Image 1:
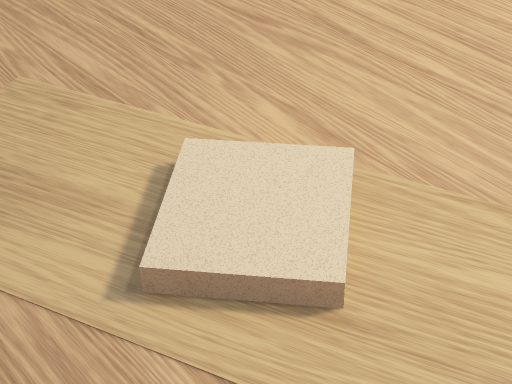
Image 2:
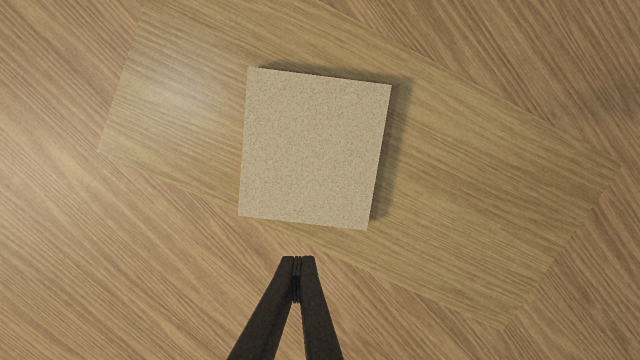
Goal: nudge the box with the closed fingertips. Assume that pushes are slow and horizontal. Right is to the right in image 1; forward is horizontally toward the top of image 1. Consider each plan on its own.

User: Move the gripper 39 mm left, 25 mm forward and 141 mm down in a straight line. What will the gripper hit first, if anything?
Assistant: Nothing

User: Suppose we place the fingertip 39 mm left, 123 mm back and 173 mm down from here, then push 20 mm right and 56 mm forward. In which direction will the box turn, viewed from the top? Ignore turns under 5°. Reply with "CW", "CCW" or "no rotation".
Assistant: no rotation

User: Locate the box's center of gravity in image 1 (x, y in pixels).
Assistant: (256, 214)
